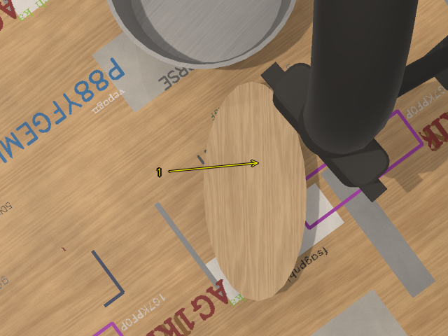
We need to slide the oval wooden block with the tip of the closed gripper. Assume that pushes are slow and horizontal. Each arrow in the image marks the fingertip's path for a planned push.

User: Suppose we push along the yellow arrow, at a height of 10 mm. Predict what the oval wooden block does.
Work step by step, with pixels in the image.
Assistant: The push goes from (169, 171) to (257, 162).
In the image, it goes mostly right.
The center of mass is at (255, 191).
The push's line passes above the center of mass.
Pushing right, above the center of mass, turns it clockwise.
Answer: It slides, and turns clockwise by about 25° (seen from above).
